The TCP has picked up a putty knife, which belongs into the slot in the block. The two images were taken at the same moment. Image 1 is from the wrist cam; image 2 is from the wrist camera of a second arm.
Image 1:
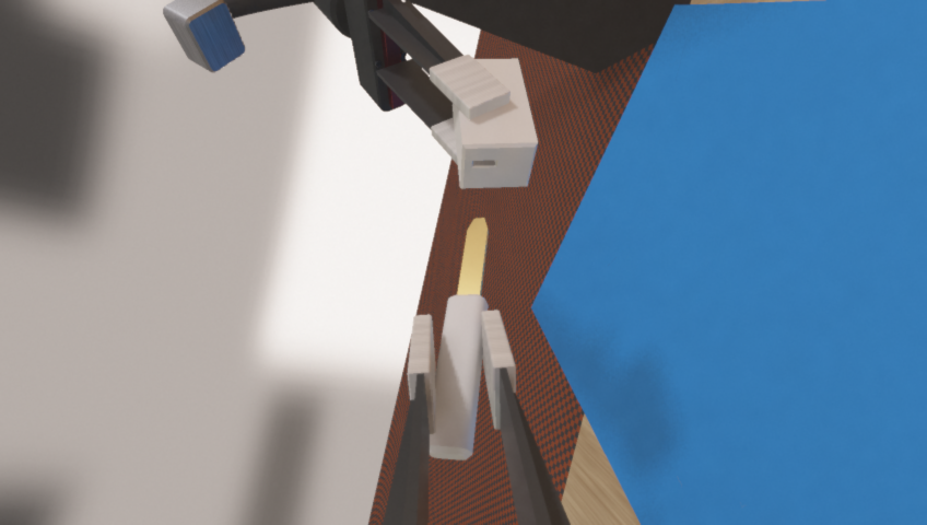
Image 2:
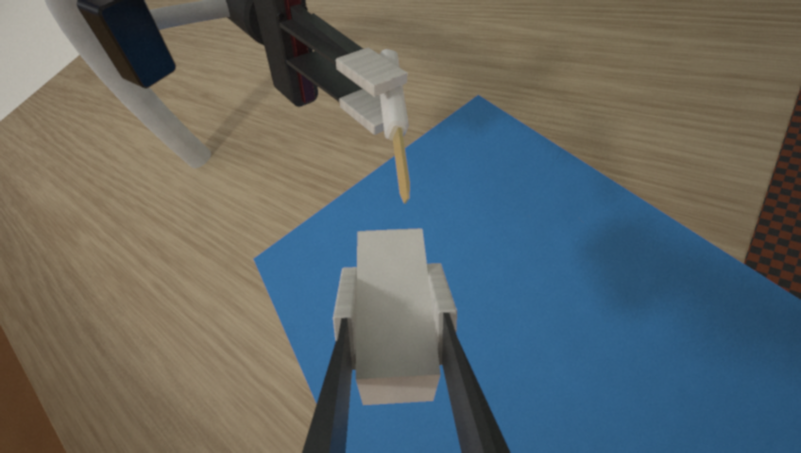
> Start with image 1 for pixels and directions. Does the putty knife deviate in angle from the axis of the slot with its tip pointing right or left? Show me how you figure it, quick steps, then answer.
Tip at (479, 218)
50 mm back along its center line: (468, 302)
If it were straight, that would be at (490, 306)
The difference has a component of 21.0 px left
At about 2.23 px/mm, that's 21.0 / 2.23 = 9.4 mm
Its tail end leans asin(9.4 / 50) = 11° that way, so its tip points right
Answer: right

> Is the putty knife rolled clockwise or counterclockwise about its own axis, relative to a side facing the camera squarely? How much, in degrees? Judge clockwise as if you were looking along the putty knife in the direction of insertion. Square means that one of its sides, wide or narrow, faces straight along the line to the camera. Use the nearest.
counterclockwise, 19°

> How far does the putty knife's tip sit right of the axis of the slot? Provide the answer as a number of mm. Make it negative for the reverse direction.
-6.2

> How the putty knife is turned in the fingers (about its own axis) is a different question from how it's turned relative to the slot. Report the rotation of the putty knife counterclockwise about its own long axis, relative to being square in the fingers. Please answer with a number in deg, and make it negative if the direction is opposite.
+15

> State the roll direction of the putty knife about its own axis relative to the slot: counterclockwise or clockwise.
counterclockwise

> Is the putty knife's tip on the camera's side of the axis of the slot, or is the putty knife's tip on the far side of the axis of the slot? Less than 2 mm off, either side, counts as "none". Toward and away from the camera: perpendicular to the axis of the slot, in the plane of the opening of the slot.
far side

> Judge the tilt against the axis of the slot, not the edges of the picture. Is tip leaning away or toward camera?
away
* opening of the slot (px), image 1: (484, 164)
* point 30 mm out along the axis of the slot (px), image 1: (490, 209)
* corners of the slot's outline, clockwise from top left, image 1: (473, 161), (496, 161), (495, 166), (473, 167)
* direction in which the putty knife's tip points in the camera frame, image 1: [0.13, -0.81, 0.57]
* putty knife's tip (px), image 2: (406, 201)
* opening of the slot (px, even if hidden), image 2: (383, 242)
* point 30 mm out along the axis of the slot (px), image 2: (381, 200)
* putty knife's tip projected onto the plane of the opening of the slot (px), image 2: (410, 236)
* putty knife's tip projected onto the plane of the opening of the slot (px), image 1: (475, 182)

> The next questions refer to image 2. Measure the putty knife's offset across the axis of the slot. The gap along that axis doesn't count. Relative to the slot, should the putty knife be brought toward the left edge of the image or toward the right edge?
It should be brought toward the left edge.

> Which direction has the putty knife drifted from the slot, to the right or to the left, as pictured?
It has drifted to the right.

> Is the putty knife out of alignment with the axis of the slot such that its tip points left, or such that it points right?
right

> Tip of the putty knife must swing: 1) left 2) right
1

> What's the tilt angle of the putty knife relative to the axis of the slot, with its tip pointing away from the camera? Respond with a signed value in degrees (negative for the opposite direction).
+12
